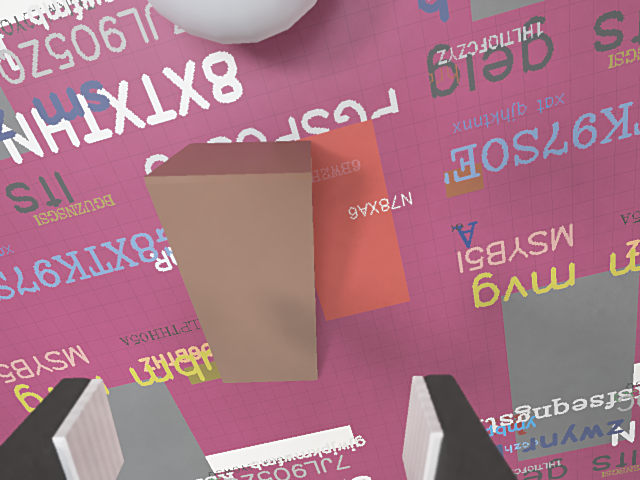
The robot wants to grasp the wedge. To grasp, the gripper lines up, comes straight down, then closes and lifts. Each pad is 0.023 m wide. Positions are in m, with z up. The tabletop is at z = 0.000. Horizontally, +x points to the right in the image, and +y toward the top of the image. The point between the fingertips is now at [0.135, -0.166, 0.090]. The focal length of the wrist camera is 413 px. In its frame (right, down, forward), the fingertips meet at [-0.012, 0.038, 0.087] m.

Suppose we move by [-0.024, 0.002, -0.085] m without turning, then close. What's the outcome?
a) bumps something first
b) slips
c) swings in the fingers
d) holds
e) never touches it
a
